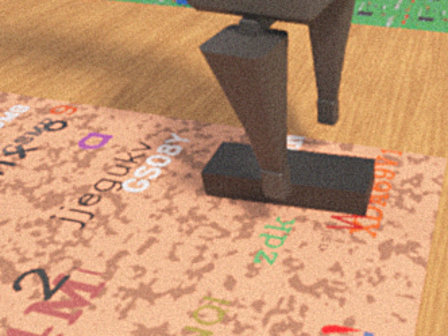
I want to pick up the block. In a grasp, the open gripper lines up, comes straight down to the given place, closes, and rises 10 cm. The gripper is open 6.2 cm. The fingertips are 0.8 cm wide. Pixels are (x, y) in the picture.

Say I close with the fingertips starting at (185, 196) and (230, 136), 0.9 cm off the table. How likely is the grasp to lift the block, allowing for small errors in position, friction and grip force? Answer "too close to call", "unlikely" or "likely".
too close to call
